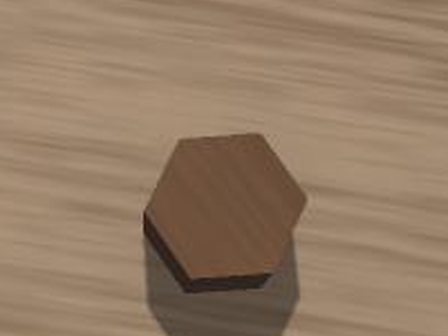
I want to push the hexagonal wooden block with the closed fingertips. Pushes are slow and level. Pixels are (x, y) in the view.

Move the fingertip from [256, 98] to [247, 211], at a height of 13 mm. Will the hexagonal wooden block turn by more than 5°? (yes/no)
yes
